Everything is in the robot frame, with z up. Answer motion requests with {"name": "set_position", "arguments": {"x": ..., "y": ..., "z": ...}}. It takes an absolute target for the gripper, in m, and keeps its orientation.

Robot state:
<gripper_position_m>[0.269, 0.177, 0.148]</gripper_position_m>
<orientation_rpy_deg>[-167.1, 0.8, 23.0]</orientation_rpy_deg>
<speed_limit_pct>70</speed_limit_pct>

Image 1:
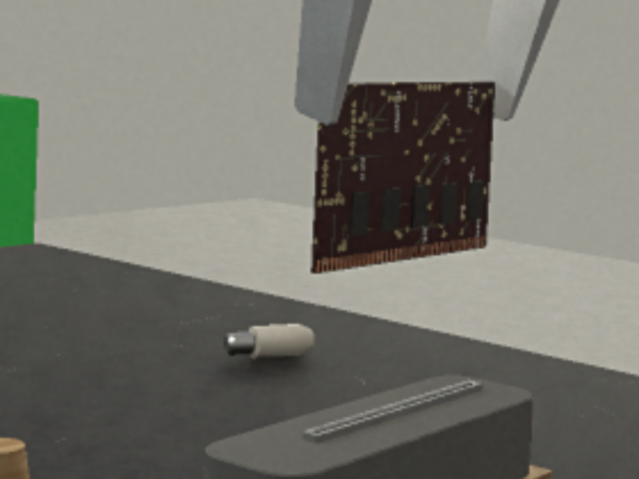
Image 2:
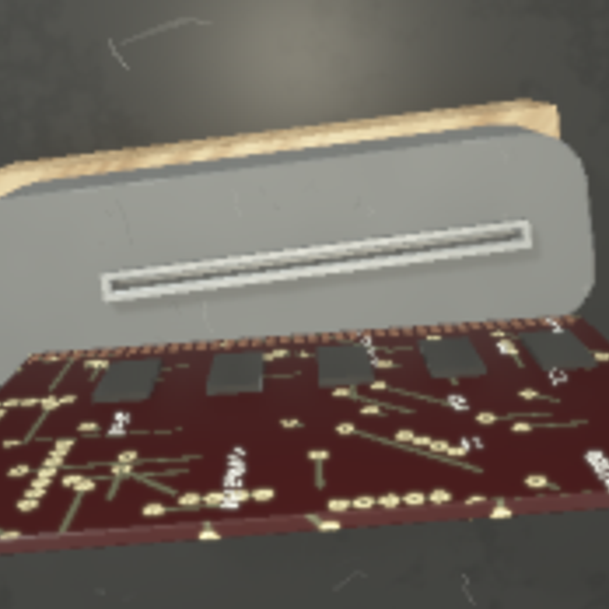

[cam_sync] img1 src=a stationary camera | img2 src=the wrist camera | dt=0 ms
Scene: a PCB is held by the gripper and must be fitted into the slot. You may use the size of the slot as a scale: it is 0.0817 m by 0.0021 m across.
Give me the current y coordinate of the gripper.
0.177 m

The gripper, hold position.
{"name": "set_position", "arguments": {"x": 0.269, "y": 0.177, "z": 0.148}}
